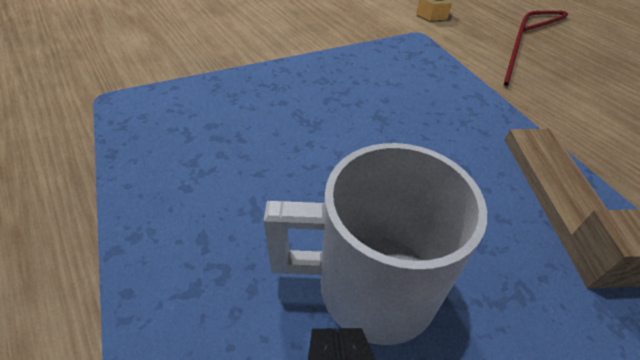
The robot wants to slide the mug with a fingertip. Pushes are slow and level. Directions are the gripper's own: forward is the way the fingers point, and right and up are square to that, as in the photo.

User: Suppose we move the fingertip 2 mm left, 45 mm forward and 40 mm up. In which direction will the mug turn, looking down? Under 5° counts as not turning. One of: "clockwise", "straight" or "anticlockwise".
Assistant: clockwise
